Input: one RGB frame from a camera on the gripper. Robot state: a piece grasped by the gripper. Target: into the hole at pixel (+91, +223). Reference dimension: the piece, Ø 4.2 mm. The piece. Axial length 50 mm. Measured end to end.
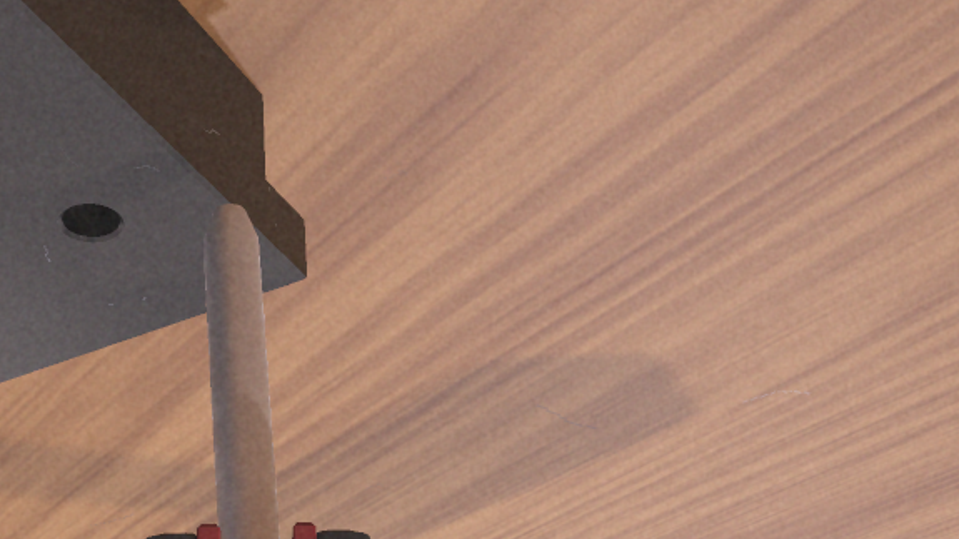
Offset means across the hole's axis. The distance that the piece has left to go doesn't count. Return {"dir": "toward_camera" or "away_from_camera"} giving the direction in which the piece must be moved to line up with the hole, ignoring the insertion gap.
{"dir": "away_from_camera"}

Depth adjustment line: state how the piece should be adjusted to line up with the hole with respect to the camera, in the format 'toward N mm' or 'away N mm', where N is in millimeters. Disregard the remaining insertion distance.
away 10.8 mm

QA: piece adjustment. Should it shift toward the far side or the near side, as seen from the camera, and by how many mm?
Far side, 10.8 mm

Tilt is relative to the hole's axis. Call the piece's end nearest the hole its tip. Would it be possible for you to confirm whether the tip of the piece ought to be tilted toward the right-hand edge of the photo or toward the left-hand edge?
It ought to be tilted toward the right-hand edge.

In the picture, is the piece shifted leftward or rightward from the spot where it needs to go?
It's shifted rightward.

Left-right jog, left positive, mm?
10.9 mm

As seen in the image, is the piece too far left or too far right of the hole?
Too far right
